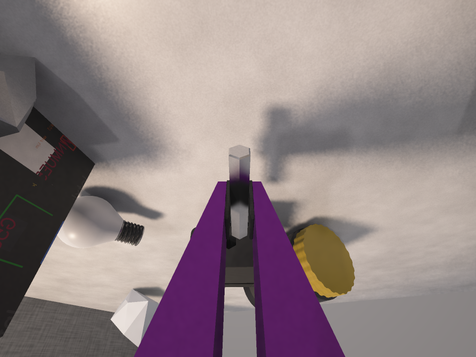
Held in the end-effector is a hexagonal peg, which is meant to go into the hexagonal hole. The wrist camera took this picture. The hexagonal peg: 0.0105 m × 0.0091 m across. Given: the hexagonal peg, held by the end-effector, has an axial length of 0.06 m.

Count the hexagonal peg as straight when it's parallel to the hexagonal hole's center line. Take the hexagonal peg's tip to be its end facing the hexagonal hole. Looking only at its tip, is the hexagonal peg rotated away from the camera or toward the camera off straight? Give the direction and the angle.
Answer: Toward the camera, 8°
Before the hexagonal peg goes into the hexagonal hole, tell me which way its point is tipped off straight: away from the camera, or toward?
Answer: Toward
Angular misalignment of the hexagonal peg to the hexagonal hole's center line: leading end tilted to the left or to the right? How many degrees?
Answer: Left, 3°
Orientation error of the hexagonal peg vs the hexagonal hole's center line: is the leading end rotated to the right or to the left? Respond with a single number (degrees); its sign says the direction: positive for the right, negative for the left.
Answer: -3
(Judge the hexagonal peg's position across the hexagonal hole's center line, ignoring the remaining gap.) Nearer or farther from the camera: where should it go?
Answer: farther
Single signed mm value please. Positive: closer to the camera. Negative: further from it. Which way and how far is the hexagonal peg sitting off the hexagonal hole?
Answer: 4.6
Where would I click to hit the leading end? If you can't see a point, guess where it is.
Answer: (239, 232)
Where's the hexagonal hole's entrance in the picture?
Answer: (228, 241)
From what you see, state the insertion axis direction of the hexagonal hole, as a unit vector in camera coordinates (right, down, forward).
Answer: [0.04, 0.63, 0.78]
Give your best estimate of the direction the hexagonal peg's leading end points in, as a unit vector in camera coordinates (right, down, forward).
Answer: [0.00, 0.73, 0.68]
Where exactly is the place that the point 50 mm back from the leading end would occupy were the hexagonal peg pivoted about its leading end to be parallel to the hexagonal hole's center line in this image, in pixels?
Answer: (235, 181)
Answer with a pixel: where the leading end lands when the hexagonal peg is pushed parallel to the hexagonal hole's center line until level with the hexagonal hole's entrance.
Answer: (240, 246)
